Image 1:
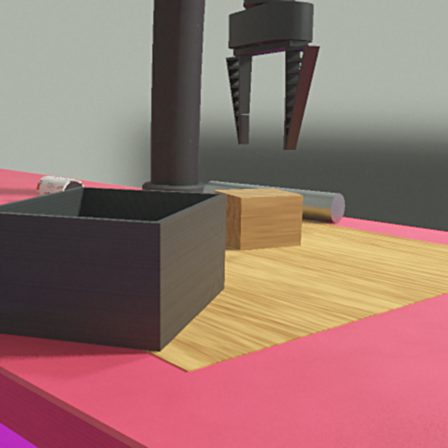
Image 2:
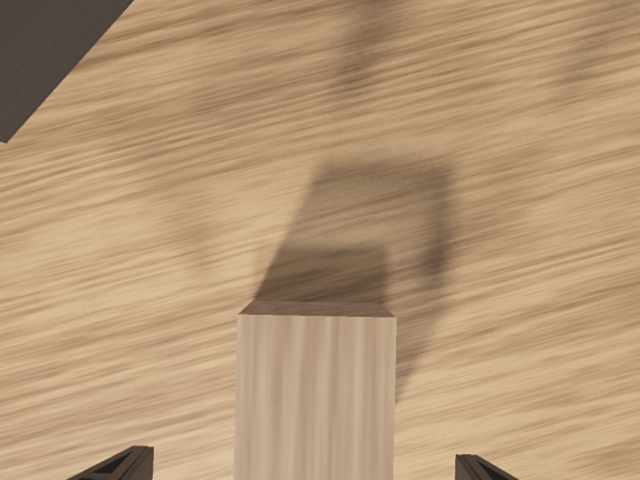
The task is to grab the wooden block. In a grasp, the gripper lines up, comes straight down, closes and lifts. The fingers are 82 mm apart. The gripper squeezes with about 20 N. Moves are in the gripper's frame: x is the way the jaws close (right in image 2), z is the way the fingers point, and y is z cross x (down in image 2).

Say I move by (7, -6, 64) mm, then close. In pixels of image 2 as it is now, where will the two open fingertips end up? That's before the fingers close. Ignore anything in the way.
(222, 379) and (429, 384)

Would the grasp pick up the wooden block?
Yes.
